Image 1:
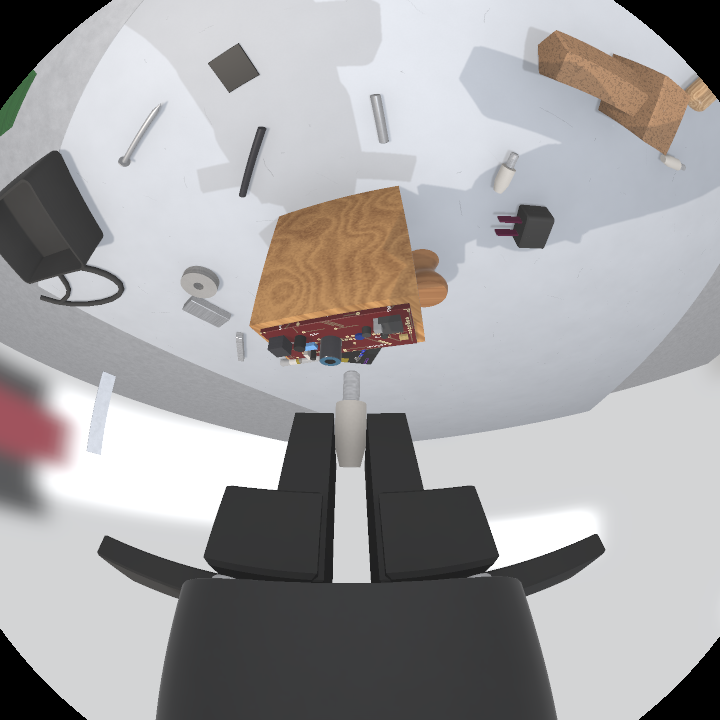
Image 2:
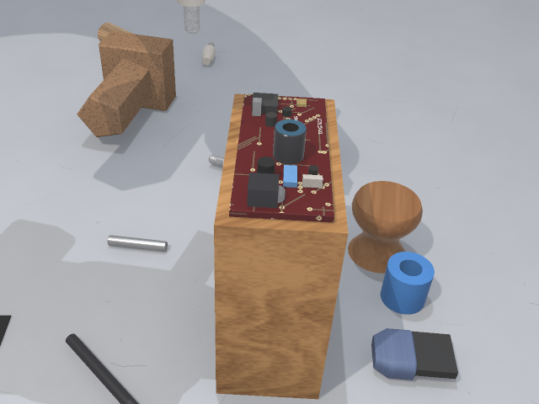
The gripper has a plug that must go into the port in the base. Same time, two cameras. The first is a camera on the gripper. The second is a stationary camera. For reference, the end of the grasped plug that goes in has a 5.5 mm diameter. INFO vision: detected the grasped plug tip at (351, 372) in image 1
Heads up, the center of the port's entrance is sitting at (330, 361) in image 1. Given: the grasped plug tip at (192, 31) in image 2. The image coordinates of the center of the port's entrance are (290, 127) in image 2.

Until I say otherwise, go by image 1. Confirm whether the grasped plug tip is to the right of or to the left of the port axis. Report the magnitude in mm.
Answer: 9 mm right

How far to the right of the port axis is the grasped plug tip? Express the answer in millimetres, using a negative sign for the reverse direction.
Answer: 9

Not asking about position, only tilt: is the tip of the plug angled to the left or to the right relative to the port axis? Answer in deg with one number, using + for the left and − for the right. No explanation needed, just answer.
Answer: -1
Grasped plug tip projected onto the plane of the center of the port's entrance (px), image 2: (194, 89)
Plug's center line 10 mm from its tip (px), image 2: (191, 4)

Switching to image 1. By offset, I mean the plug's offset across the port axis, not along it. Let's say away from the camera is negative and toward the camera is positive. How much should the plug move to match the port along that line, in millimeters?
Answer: -43 mm

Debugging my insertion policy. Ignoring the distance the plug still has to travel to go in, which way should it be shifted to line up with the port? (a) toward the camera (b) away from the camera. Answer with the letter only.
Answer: b
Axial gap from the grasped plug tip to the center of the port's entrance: 23 mm
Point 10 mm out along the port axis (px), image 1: (329, 380)

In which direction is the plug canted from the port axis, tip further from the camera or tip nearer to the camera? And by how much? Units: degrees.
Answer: 0°
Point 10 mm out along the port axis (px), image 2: (292, 102)
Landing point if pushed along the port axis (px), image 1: (352, 315)

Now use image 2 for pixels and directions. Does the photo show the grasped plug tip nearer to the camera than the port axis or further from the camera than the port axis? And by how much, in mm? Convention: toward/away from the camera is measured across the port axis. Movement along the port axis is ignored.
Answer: 25 mm further
